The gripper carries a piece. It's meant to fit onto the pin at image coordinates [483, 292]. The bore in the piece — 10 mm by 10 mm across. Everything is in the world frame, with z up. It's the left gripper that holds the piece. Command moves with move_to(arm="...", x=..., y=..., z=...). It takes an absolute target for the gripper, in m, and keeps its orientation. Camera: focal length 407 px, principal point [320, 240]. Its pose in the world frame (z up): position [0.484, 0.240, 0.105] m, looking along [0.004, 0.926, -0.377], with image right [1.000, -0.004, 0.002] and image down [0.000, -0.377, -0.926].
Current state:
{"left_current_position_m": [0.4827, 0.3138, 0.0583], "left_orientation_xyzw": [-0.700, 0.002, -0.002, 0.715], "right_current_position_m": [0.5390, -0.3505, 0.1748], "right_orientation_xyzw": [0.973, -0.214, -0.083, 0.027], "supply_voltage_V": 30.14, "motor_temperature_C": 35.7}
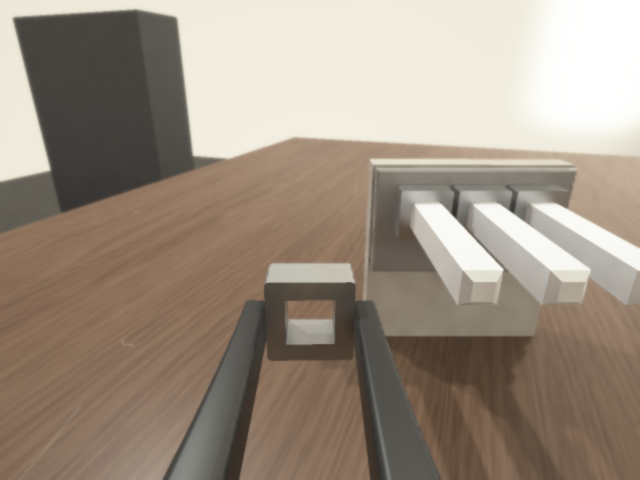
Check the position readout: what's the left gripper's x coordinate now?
0.4827
